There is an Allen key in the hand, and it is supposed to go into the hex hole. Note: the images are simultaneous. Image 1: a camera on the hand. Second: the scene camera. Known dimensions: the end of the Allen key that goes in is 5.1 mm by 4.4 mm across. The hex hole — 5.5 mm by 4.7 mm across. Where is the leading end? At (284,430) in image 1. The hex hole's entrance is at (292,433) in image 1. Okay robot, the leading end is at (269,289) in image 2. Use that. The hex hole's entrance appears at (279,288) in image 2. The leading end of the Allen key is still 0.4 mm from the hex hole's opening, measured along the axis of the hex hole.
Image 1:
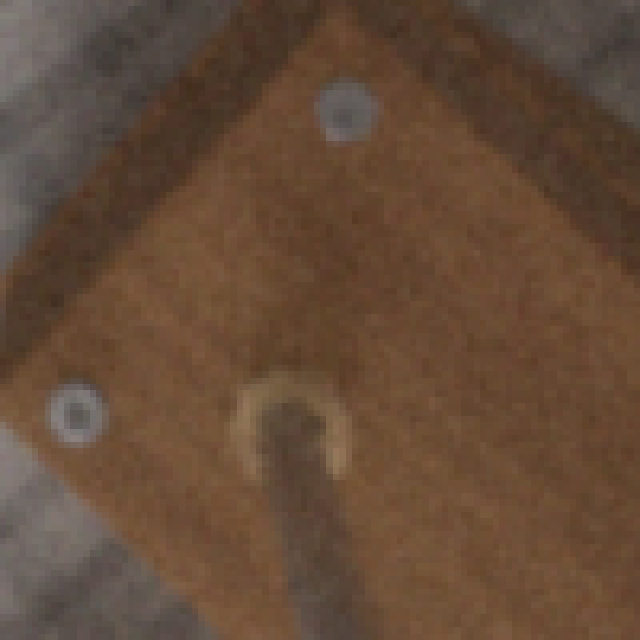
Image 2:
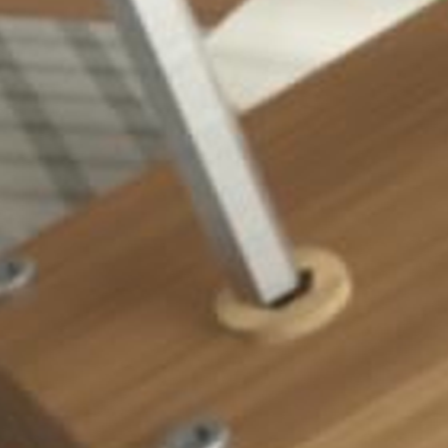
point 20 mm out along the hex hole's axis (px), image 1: (301,586)
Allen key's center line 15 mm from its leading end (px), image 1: (309,520)
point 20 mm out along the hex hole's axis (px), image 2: (189,51)
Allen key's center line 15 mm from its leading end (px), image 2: (190,106)
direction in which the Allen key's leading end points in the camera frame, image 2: [0.44, 0.80, 0.40]
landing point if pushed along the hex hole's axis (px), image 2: (271,294)
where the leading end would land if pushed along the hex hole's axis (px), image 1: (284,427)

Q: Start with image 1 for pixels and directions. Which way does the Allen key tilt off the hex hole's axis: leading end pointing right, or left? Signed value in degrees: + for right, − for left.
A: -5.4

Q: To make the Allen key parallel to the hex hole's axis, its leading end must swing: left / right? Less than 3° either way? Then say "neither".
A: right

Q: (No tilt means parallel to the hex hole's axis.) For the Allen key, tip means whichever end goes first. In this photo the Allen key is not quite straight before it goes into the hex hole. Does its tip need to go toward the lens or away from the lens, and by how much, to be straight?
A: Toward the lens, 5.3°

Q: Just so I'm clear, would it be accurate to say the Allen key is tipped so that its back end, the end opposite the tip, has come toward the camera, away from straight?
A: Yes

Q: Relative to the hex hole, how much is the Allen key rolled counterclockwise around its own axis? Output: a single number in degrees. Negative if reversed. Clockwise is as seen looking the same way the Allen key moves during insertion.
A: -1.7

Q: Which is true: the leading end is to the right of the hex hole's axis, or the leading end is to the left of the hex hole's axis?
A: left
